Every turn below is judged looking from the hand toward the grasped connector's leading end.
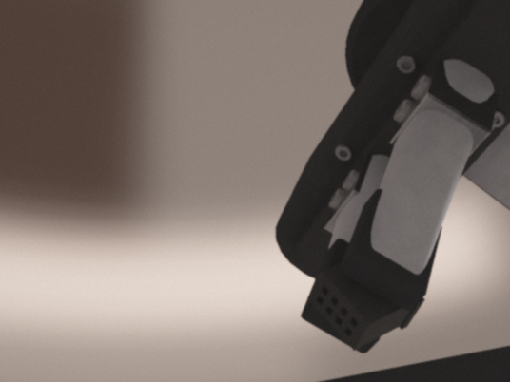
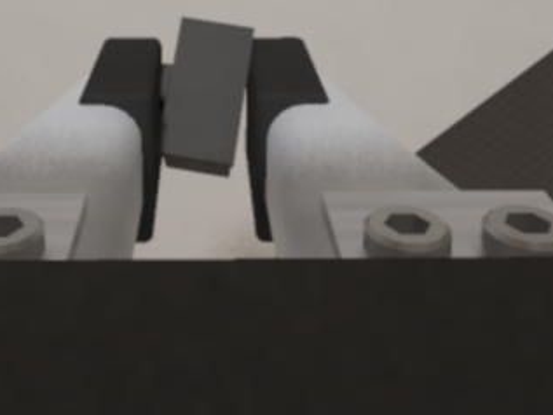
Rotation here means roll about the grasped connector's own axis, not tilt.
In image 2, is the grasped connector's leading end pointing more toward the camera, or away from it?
Away
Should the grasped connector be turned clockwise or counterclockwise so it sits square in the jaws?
Counterclockwise
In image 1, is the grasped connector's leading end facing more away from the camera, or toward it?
Toward
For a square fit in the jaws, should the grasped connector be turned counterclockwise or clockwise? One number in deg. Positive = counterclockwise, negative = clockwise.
10
